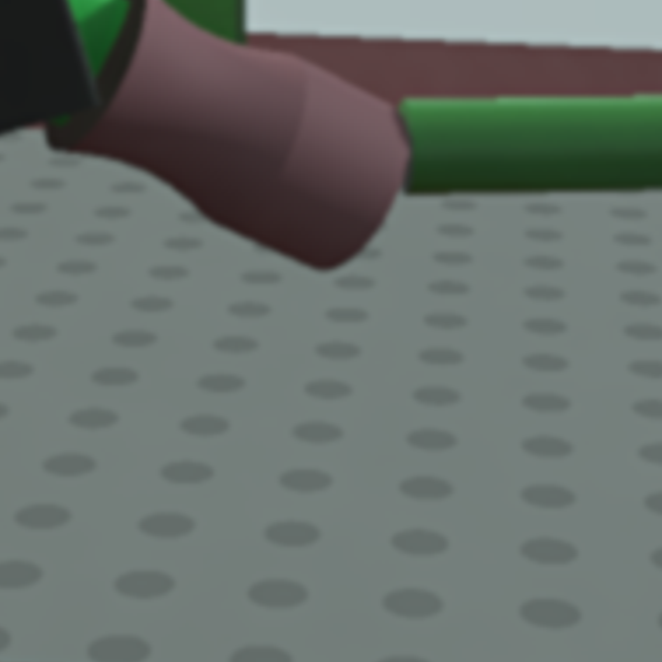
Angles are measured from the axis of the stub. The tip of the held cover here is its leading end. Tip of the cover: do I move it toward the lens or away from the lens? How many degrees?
Toward the lens, 22°
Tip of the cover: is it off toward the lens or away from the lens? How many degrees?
Away from the lens, 22°
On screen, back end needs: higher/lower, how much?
Lower, 24°
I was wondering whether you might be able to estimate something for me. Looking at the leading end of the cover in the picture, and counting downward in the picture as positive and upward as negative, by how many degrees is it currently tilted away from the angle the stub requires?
+24°
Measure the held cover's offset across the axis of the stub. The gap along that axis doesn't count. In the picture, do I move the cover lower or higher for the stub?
Move it higher in the picture.
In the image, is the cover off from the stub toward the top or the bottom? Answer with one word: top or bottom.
bottom
